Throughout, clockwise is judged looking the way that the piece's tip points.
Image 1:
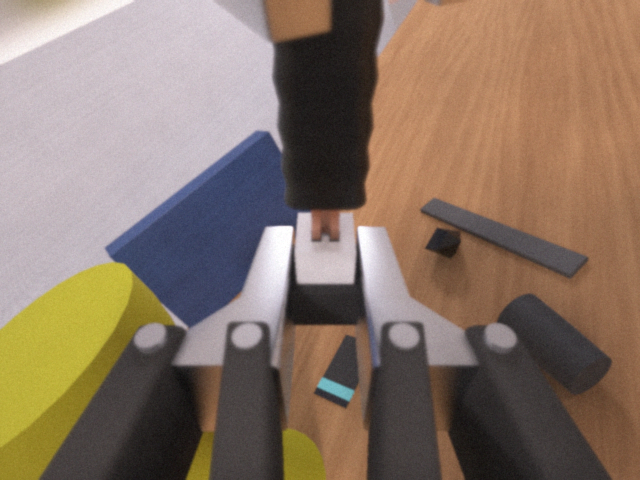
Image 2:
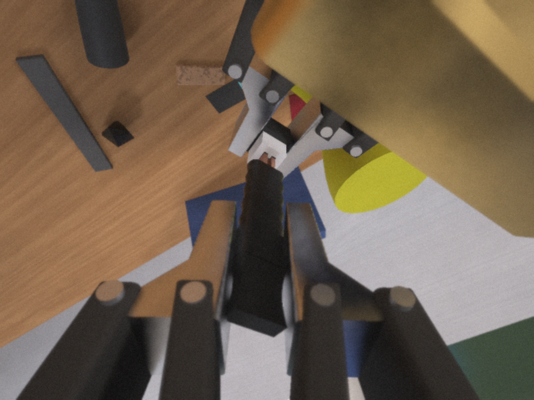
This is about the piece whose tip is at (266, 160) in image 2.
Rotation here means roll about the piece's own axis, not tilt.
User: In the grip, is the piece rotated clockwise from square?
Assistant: Yes
